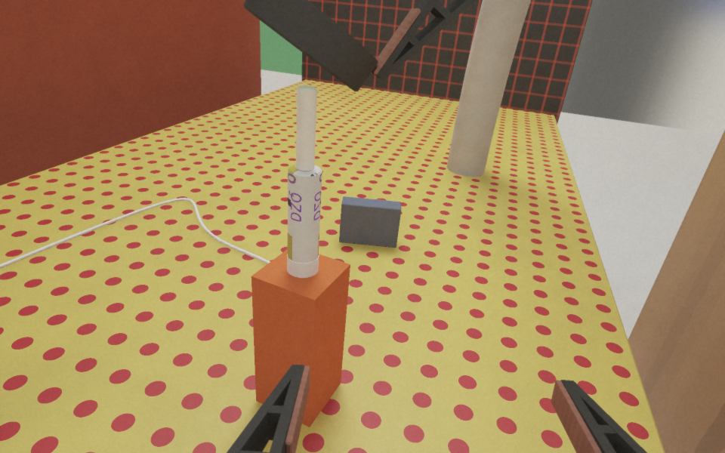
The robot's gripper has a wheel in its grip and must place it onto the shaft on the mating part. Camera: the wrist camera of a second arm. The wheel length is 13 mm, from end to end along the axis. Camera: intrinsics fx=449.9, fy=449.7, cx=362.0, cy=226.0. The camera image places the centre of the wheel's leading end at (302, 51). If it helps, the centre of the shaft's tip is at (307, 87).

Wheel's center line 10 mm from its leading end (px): (317, 27)
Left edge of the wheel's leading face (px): (243, 6)
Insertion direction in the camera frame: [-0.08, 0.88, 0.46]
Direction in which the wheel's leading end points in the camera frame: [-0.59, 0.77, 0.23]
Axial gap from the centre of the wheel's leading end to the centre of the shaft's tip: 13.1 mm
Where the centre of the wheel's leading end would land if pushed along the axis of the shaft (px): (301, 88)
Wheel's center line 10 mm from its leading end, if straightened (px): (302, 21)
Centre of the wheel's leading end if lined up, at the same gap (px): (308, 50)
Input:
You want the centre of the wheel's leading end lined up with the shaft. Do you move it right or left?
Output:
Right
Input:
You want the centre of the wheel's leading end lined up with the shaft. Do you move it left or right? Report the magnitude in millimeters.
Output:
Right, 2.1 mm
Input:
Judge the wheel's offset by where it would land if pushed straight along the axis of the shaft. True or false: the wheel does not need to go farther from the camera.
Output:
False
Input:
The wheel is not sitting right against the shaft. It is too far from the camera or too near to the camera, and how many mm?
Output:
Too near to the camera, by 3.4 mm.
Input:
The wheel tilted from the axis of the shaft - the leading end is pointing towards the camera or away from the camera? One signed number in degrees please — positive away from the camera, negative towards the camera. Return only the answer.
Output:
-7
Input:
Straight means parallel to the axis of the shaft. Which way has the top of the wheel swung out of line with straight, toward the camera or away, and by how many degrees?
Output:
Away from the camera, 7°
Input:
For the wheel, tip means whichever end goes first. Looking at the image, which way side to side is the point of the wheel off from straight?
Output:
Left
